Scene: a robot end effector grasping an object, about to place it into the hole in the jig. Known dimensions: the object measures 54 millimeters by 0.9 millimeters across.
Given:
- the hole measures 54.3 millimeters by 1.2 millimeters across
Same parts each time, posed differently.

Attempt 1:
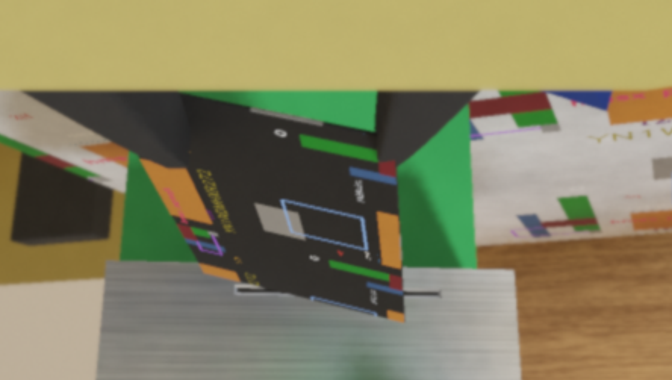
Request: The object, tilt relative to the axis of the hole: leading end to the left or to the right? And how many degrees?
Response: Right, 12.5°

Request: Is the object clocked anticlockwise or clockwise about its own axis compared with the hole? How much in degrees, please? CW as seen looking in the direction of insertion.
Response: Clockwise, 16.7°

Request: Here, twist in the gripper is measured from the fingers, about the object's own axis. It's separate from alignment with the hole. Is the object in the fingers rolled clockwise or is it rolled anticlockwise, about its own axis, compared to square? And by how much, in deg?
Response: Clockwise, 16.3°

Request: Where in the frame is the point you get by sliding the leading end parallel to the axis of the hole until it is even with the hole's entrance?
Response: [299, 299]

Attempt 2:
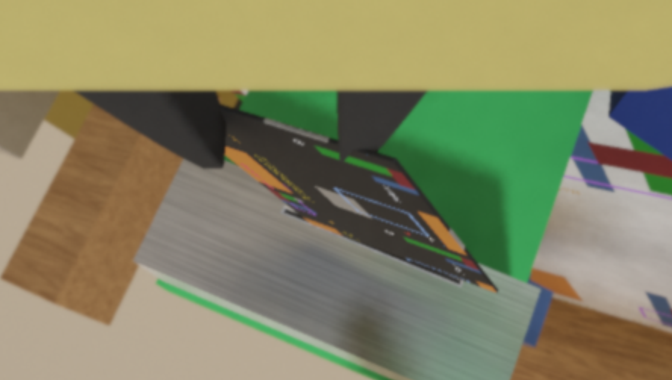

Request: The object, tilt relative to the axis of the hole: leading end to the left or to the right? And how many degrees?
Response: Right, 19.9°

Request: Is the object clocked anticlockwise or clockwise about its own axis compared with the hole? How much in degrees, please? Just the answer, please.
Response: Clockwise, 1.6°

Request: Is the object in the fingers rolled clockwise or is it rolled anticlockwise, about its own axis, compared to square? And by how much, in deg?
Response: Clockwise, 25.3°

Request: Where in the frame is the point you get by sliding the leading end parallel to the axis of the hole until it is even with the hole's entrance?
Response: [394, 269]

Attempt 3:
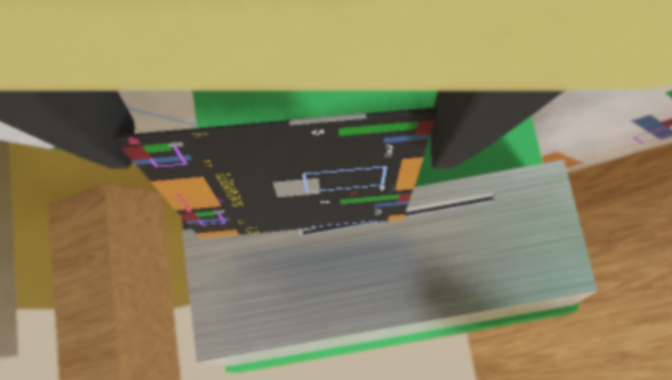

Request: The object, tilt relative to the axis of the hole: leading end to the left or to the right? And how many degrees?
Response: Left, 5.6°

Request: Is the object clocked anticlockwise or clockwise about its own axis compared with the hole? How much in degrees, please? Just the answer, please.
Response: Clockwise, 4.2°

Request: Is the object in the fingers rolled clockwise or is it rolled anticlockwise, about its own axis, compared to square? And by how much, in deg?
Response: Anticlockwise, 5.3°

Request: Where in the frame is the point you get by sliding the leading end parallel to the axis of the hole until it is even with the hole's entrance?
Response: [309, 236]

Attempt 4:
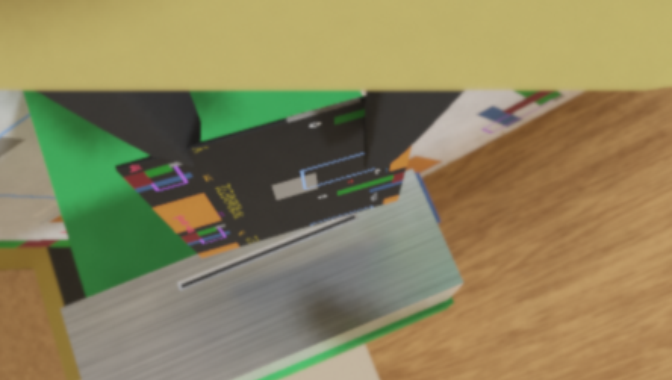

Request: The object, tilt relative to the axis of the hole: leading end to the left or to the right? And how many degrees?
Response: 0.0°

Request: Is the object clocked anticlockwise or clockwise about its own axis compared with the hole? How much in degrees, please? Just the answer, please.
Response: Clockwise, 5.5°

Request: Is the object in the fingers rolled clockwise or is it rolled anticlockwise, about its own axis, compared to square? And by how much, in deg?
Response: Anticlockwise, 16.7°

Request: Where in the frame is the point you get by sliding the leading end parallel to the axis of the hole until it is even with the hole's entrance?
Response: [304, 244]

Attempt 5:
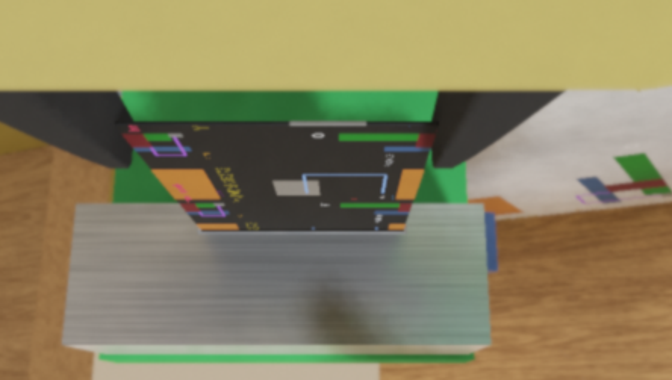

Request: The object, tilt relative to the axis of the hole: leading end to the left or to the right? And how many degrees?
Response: 0.0°

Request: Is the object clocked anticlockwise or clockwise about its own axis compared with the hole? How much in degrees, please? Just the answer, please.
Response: 0.0°

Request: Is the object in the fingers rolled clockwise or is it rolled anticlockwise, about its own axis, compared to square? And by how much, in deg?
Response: 0.0°

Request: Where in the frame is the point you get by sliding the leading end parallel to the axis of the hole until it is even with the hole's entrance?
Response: [302, 228]
